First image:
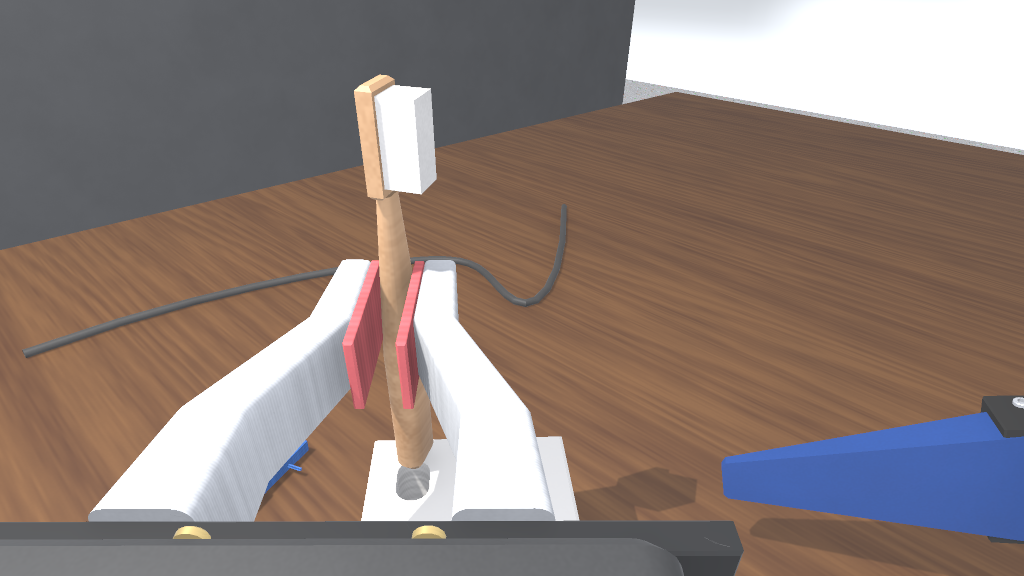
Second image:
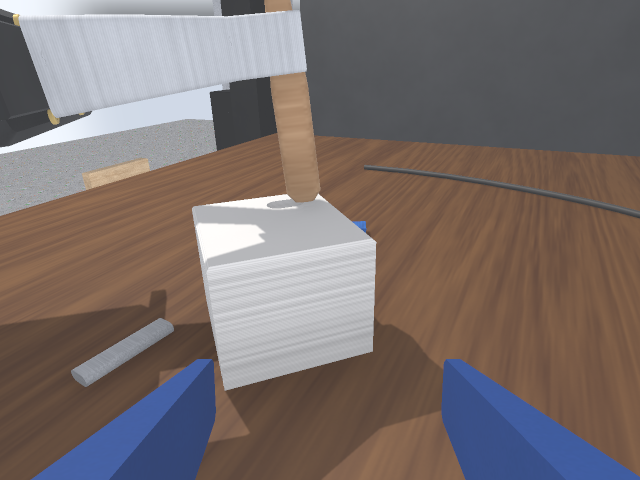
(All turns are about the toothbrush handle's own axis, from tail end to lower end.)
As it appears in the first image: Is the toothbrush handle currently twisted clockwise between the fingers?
Yes

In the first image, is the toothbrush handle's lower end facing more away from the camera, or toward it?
Away

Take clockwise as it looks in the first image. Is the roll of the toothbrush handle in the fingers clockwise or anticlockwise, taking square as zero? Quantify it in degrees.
16.9° clockwise

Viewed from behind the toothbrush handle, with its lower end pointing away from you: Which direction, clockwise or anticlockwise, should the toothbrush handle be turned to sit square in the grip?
Anticlockwise

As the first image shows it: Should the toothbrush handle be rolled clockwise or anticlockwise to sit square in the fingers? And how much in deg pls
16.9° anticlockwise
